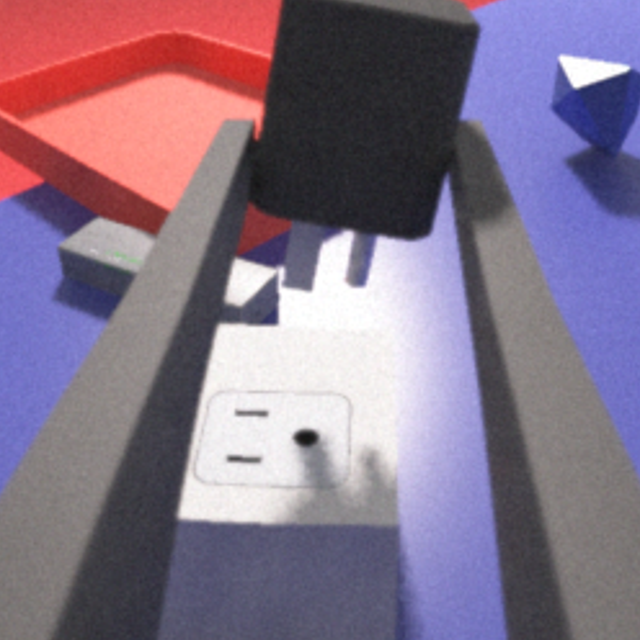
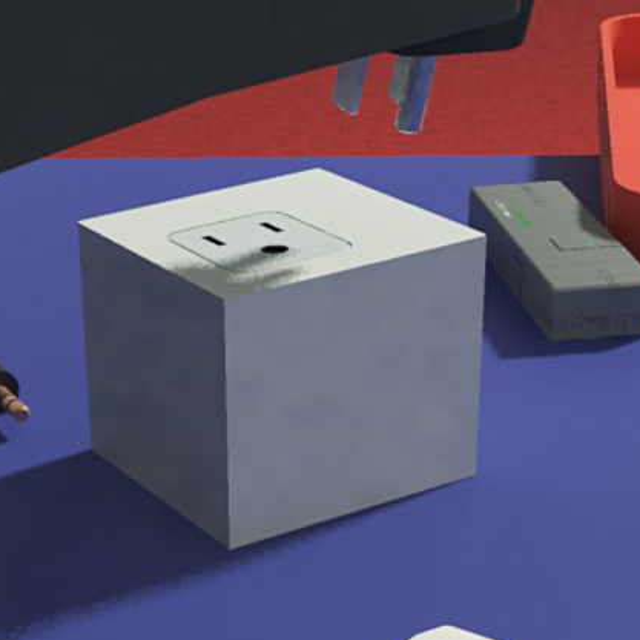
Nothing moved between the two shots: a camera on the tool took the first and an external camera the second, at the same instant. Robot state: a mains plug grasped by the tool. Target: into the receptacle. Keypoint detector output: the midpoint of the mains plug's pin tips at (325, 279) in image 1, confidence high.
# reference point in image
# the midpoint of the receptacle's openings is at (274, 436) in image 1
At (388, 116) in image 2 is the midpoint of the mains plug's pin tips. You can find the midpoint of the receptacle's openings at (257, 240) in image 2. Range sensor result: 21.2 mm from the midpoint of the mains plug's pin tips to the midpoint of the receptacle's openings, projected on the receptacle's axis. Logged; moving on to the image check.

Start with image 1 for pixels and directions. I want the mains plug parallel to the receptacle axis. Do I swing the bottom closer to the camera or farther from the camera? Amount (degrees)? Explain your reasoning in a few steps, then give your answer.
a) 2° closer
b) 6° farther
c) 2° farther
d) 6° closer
If it were straight, the mains plug would be seen about 56° from end-on
It's seen about 62° from end-on
Its back end leans 62 - 56 = 6° farther from the camera, so its bottom points closer to the camera
Answer: b
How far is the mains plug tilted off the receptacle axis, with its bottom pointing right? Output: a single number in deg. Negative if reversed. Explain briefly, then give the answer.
Bottom at (325, 279)
50 mm back along its center line: (375, 31)
If it were straight, that would be at (319, 33)
The difference has a component of 58.4 px right
At about 5.78 px/mm, that's 58.4 / 5.78 = 10.1 mm
Its back end leans asin(10.1 / 50) = 12° that way, so its bottom points left
Answer: -12
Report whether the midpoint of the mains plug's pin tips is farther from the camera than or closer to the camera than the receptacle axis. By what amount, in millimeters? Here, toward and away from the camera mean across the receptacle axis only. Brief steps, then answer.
Image 1: bottom at (325, 279), receptacle at (274, 436)
Image 2: bottom at (388, 116), receptacle at (257, 240)
Let g be the gap along the axis, d the offset away from image 1's camera, and s the offset to the right in image 1
s ≈ 11.5 mm
In image 1 it looks 29.7 mm out along the axis: 0.71 g + 0.7 d - 0.04 s = 29.7
In image 2 it looks 23.9 mm across the axis (right is positive): 0.78 d + 0.63 s = 23.9
Solving: g = 21.4 mm, d = 21.4 mm
Answer: 21.4 mm farther
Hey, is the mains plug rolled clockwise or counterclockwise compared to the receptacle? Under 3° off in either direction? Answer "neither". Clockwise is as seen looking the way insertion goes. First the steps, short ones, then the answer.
Across its bottom, its midline runs from (284, 272) to (366, 286)
Matched to the receptacle, that would run from (284, 272) to (366, 286)
So it's rolled about 0°
Answer: neither
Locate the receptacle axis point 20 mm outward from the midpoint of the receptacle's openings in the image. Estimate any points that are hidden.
(267, 356)
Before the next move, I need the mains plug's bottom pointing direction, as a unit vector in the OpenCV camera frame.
[-0.20, 0.93, 0.32]
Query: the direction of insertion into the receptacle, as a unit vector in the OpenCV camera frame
[-0.01, 0.90, 0.43]
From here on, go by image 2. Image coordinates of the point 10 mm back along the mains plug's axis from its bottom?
(400, 63)
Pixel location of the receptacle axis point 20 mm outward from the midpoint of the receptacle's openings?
(256, 135)
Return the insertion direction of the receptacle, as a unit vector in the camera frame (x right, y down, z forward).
[0.07, 0.88, 0.47]
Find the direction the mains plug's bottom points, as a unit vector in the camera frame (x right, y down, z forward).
[-0.12, 0.81, 0.57]
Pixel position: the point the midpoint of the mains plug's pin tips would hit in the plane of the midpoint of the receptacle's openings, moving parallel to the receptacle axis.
(386, 229)
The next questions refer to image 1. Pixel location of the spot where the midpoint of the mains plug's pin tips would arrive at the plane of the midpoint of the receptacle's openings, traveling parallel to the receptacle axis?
(328, 362)
